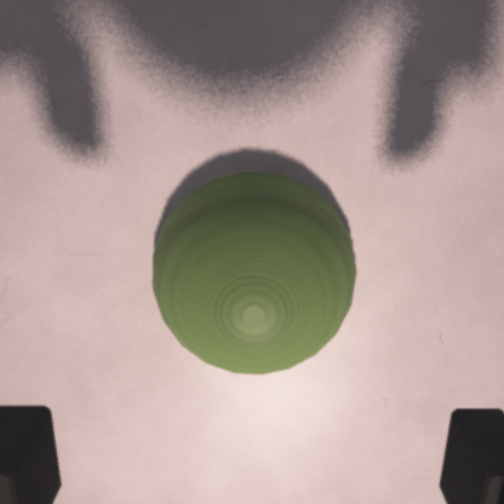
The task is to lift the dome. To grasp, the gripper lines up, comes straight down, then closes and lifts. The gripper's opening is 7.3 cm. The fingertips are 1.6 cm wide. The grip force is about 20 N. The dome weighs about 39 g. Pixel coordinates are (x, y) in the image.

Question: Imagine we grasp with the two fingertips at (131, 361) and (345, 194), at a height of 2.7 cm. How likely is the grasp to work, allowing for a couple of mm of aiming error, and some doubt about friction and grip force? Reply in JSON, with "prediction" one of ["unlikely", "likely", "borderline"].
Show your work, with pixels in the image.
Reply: Way in: clear.
The fingers overlap it by 0.4 cm from their tips.
They meet a corner or a slope.
That's too steep for friction to hold.
Answer: {"prediction": "unlikely"}
